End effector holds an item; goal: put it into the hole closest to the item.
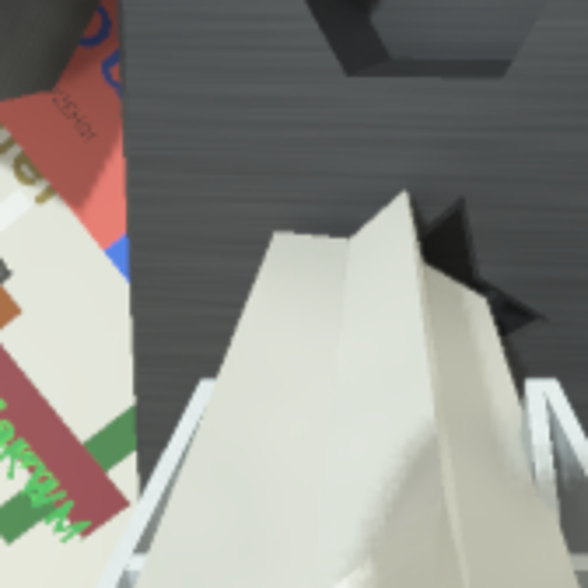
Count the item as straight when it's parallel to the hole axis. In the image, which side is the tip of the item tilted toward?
Left

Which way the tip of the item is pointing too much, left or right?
It points too much to the left.

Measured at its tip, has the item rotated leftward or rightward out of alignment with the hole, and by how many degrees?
Leftward, 9°

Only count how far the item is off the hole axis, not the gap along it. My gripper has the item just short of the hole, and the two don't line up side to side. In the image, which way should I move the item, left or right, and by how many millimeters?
Right, 7.2 mm

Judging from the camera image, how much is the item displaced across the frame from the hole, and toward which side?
7.2 mm toward the left

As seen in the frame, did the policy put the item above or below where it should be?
Above
